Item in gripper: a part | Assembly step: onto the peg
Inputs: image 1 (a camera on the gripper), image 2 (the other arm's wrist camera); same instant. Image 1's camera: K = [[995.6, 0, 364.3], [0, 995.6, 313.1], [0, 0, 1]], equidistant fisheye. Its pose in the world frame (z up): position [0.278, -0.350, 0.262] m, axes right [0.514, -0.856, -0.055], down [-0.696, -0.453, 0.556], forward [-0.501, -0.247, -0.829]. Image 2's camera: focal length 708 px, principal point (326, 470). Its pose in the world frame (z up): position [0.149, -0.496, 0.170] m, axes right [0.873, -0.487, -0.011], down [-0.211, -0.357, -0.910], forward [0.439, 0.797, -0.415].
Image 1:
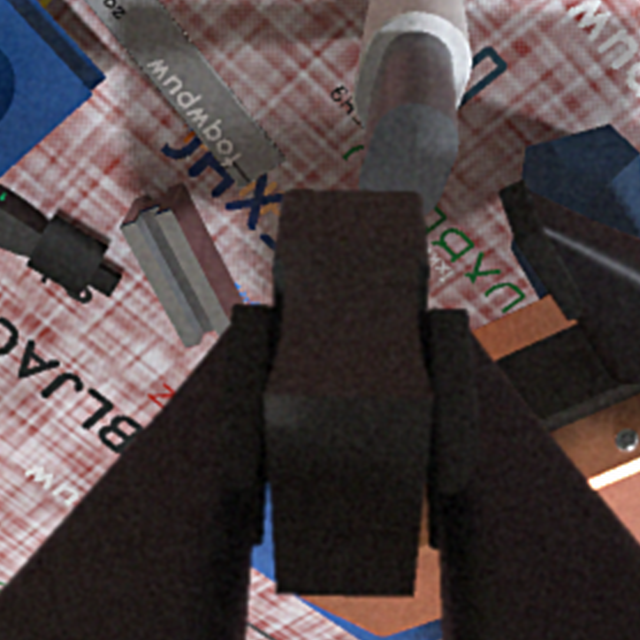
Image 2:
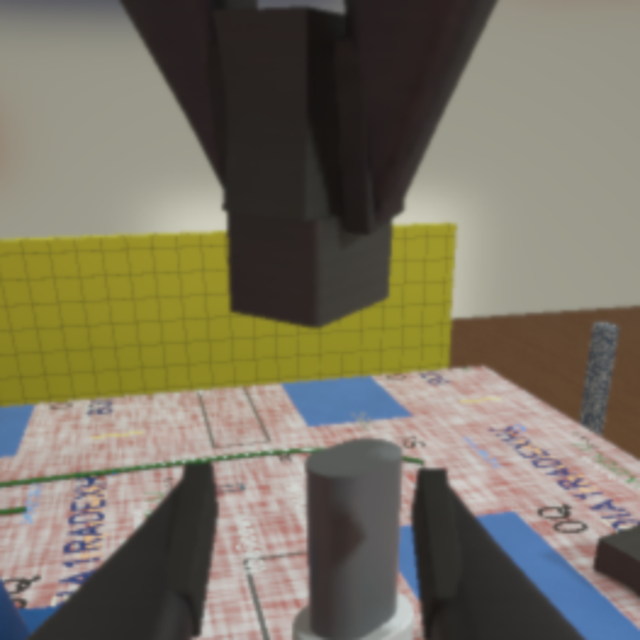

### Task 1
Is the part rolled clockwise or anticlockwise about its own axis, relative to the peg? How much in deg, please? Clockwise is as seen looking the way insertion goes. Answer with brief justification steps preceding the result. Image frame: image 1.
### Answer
Across its leading end, its midline runs from (283, 271) to (418, 274)
Matched to the peg, that would run from (285, 256) to (415, 288)
So it's rolled about 15° anticlockwise
Answer: Anticlockwise, 15 deg
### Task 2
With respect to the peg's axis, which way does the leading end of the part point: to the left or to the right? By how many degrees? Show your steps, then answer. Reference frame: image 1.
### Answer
Leading end at (351, 272)
30 mm back along its center line: (348, 415)
If it were straight, that would be at (333, 408)
The difference has a component of 14.8 px to the right
At about 8.66 px/mm, that's 14.8 / 8.66 = 1.7 mm
Its back end leans asin(1.7 / 30) = 3° that way, so its leading end points to the left
Answer: Left, 3 deg
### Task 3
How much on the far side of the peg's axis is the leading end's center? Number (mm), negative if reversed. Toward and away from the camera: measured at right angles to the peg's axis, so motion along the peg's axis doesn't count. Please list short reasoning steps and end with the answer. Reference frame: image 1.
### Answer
Image 1: leading end at (351, 272), peg at (408, 164)
Image 2: leading end at (312, 304), peg at (354, 456)
Let g be the gap along the axis, d the offset away from image 1's camera, and s the offset to the right in image 1
s ≈ -7.2 mm
In image 1 it looks 15.4 mm out along the axis: 0.43 g + 0.9 d + 0.05 s = 15.4
In image 2 it looks 27.9 mm out along the axis: 0.92 g - 0.34 d - 0.21 s = 27.9
Solving: g = 29.9 mm, d = 3.2 mm
Answer: 3.2
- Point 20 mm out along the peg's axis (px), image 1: (405, 222)
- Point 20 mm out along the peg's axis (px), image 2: (355, 358)
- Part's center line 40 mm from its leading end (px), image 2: (315, 53)
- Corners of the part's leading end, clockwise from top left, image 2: (226, 312), (308, 284), (391, 297), (317, 330)
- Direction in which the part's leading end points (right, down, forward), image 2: [-0.02, 0.89, 0.46]
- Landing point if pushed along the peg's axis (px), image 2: (315, 454)
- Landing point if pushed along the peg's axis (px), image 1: (363, 178)
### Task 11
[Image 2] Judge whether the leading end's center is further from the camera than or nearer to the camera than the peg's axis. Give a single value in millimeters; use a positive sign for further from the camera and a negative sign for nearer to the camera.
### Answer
1.2
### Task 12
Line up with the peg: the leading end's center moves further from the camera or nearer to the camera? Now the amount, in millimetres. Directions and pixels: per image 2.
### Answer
Nearer, 1.2 mm
